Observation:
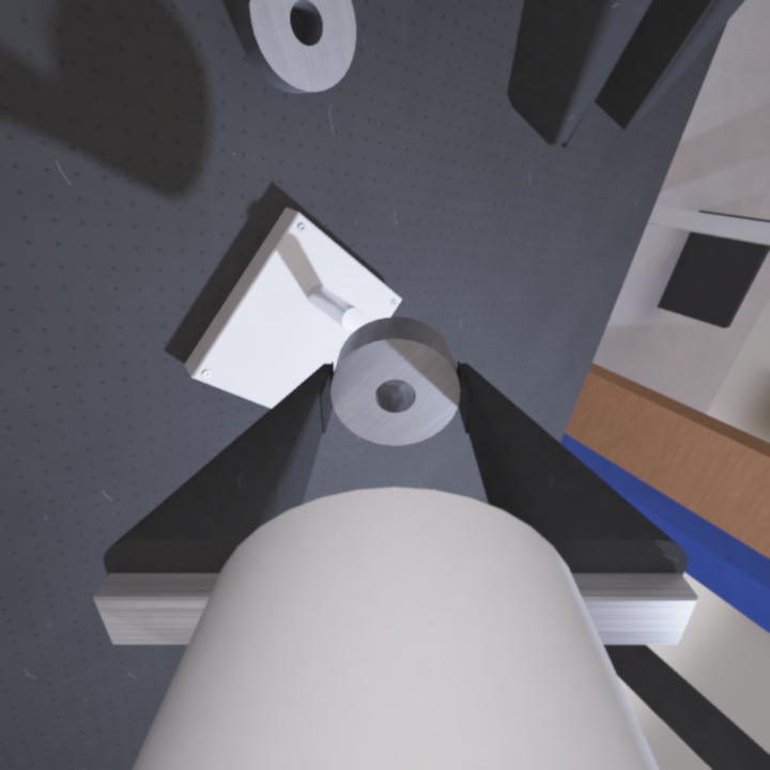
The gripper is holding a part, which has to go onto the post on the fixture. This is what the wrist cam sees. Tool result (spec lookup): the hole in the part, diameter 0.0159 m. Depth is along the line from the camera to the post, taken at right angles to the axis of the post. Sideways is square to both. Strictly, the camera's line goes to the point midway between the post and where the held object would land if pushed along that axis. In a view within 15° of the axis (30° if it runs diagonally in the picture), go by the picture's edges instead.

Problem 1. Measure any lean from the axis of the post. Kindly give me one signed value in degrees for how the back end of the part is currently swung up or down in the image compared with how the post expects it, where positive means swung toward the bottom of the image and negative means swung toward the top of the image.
+24.1°

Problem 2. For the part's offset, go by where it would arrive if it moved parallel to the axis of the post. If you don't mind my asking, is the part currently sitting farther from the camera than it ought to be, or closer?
closer

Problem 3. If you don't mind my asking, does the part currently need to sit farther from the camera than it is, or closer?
farther

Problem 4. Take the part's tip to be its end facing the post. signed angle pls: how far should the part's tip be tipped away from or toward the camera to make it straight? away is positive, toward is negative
-25.4°

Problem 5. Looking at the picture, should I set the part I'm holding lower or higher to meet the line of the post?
higher

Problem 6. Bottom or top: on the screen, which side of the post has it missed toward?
bottom

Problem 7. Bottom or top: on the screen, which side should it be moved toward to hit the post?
top
